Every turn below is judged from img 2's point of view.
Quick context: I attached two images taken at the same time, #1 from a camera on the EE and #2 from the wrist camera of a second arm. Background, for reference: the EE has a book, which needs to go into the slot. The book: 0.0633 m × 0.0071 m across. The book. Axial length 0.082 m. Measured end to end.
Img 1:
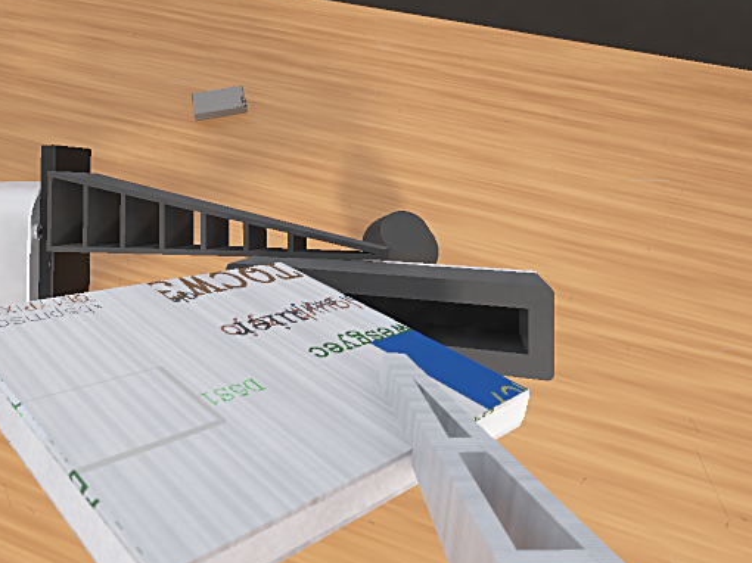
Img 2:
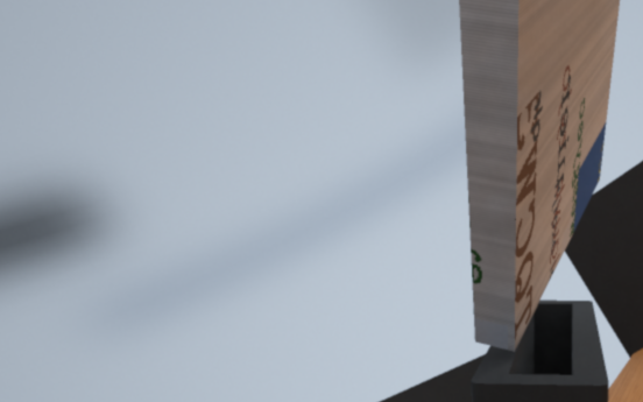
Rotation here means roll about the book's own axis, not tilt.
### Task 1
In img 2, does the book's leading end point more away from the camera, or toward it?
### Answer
Away
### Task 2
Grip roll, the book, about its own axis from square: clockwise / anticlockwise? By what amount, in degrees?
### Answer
13° clockwise
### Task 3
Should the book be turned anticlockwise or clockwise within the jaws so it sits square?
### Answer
Anticlockwise
